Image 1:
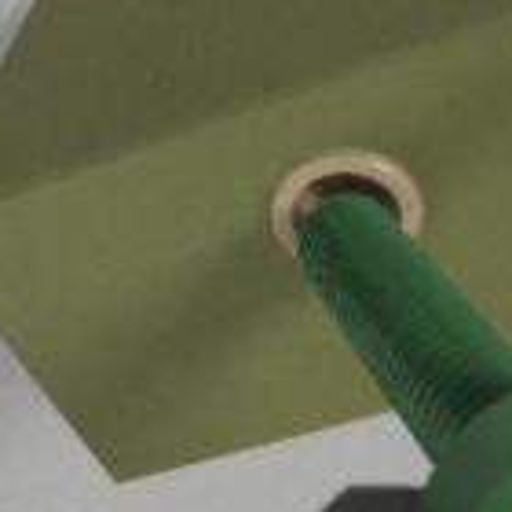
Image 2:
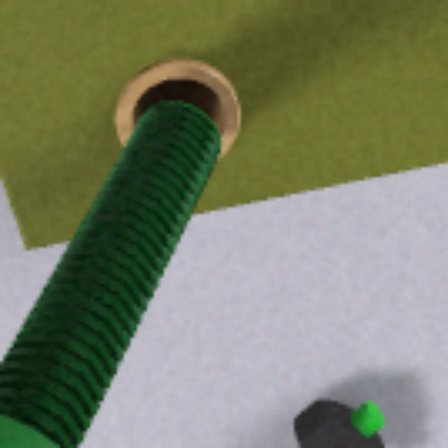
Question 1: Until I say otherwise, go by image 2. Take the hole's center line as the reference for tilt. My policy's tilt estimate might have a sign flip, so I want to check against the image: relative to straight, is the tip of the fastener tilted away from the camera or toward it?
The tip is tilted toward the camera.

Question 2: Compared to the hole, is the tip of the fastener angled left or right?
Right.
